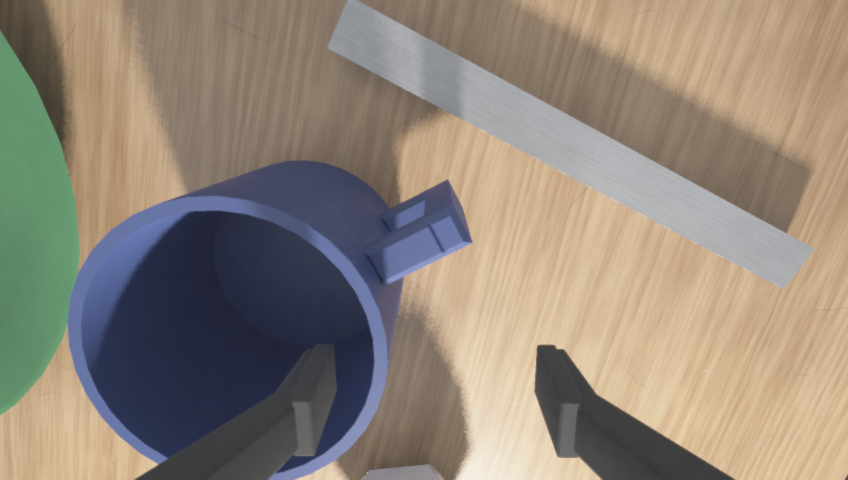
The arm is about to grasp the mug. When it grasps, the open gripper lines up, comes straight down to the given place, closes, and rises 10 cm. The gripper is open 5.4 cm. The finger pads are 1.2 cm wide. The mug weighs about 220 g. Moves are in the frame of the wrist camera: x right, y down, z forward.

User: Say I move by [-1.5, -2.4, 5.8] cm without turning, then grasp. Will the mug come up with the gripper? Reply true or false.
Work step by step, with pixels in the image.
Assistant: Open fingertips: [324, 268] and [462, 268]
Their height above the table: 1.7 cm
Way in: clear.
The fingers overlap it by 6.5 cm from their tips.
Width at the pads: 0.4 cm
Once gripped, the pads press on it head-on.
Weight: about 220 g
Center of mass: [297, 281], 3.5 cm horizontally from the middle of where it's gripped
The pads can hold that.
Answer: true
